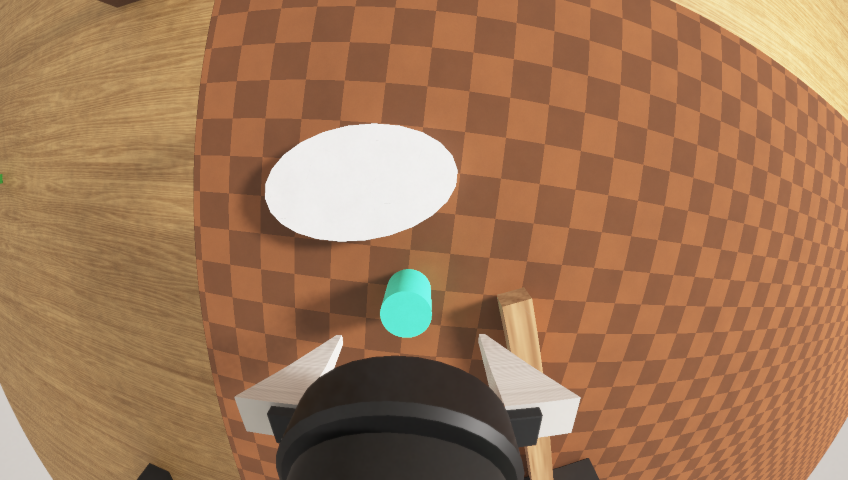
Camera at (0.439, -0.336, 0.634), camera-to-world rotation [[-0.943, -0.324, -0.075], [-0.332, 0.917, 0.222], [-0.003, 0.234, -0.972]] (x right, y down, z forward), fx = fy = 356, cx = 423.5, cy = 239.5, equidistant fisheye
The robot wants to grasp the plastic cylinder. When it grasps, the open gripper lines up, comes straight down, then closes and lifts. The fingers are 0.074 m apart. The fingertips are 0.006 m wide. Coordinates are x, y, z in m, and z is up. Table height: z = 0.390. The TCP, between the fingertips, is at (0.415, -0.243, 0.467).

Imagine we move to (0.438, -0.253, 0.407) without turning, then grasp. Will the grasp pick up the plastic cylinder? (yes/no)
no
